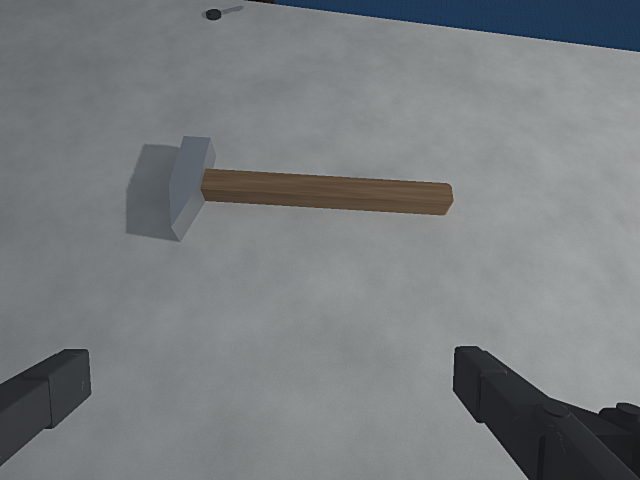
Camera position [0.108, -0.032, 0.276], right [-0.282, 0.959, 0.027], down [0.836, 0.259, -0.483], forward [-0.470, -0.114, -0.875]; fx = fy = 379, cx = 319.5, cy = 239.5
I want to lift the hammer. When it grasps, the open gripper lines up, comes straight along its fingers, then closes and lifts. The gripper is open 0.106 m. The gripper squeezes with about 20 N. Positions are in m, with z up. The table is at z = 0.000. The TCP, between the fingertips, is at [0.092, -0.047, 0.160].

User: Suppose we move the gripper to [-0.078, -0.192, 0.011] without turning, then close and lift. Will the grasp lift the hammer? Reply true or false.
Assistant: true

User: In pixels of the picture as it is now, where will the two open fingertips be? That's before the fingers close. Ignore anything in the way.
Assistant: [138, 161] and [258, 162]
